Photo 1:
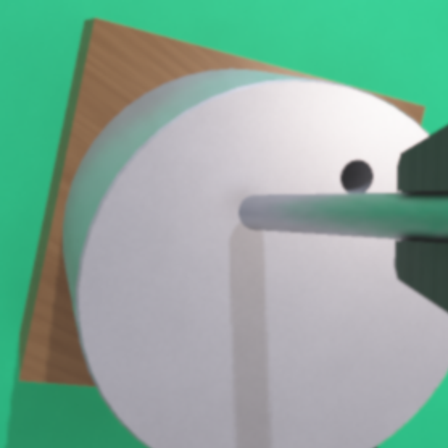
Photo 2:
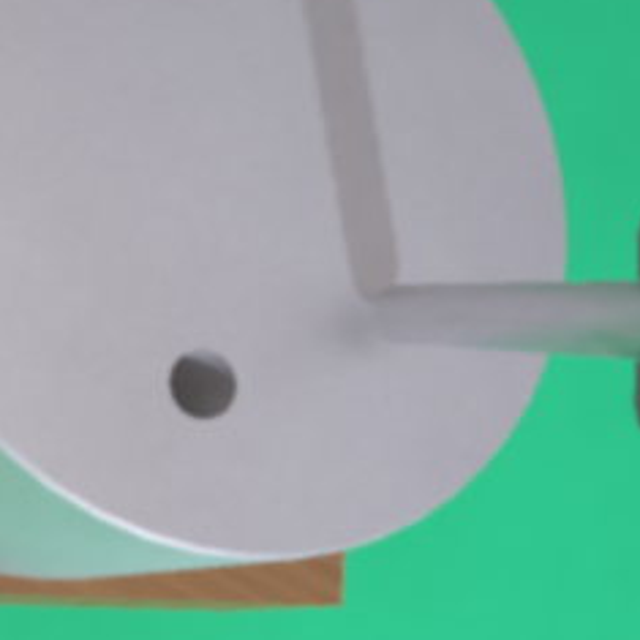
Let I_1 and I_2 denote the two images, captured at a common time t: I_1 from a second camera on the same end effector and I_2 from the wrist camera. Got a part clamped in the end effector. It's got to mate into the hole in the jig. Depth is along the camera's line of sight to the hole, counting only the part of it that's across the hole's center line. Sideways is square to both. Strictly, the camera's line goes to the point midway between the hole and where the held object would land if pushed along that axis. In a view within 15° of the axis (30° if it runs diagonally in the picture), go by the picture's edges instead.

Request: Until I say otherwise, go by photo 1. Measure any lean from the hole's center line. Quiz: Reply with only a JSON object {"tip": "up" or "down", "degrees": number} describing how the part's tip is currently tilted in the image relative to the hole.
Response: {"tip": "down", "degrees": 14}
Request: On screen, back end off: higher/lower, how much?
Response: Higher, 14°
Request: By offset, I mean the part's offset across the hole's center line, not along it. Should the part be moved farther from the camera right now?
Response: Yes
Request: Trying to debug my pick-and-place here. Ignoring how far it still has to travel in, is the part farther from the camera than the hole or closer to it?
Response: Closer
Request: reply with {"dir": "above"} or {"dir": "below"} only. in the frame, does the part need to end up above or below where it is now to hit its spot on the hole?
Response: {"dir": "above"}
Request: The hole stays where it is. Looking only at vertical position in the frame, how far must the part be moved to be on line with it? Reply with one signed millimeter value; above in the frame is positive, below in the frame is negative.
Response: +15.2 mm
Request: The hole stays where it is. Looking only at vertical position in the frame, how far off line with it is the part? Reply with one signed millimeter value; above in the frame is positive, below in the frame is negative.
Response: -15.2 mm
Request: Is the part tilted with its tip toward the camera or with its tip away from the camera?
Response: It's tilted 4° with its tip toward the camera.
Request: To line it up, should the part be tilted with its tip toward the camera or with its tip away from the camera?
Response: Tilt it 4° with its tip away from the camera.
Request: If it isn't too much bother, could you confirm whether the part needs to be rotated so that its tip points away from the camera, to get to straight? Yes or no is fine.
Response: Yes
